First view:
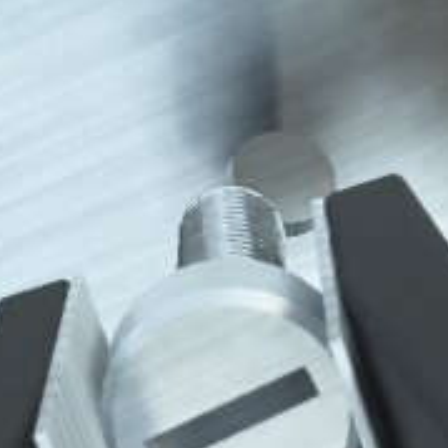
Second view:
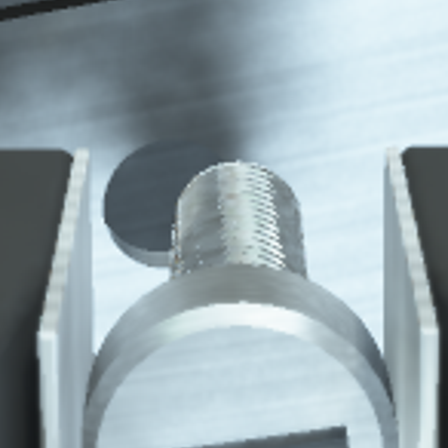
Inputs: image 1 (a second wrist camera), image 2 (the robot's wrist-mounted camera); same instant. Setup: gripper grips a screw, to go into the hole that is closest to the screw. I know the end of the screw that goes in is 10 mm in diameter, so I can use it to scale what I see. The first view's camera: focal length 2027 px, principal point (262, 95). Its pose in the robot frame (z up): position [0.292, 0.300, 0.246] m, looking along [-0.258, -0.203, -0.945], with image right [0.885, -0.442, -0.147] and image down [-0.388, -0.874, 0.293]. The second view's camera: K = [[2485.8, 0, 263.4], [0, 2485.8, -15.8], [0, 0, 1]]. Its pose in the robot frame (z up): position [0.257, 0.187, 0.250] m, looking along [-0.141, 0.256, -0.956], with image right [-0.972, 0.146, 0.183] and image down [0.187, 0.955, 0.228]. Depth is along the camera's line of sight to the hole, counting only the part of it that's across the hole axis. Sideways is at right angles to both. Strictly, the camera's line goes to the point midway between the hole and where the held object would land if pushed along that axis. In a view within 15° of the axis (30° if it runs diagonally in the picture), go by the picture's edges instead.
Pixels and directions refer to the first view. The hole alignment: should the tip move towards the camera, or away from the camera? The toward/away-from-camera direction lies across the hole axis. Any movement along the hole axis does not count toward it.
Towards
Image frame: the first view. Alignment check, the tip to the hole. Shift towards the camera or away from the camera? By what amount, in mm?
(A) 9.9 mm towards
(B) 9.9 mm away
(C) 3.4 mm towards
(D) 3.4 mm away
C
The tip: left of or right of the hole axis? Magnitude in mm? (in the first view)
Left, 2.3 mm
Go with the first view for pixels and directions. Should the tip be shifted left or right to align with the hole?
Right
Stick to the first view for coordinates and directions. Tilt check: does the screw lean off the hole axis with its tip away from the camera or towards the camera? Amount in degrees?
Away, 7 deg
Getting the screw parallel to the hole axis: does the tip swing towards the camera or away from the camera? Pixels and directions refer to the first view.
Towards
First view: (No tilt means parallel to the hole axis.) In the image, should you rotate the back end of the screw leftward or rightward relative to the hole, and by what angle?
Leftward, 7°
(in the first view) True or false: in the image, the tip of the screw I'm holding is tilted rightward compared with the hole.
False
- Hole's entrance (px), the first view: (281, 184)
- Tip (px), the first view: (232, 235)
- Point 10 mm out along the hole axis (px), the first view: (265, 222)
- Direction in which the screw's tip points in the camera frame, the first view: [-0.01, -0.24, 0.97]
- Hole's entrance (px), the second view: (170, 204)
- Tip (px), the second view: (237, 221)
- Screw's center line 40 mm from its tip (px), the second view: (239, 442)
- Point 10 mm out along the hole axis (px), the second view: (190, 246)
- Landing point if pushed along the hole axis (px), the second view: (219, 188)
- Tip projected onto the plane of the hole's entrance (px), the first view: (245, 205)
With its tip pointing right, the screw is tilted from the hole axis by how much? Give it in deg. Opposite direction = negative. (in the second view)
9
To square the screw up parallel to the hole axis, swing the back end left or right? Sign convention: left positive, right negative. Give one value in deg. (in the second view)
-9
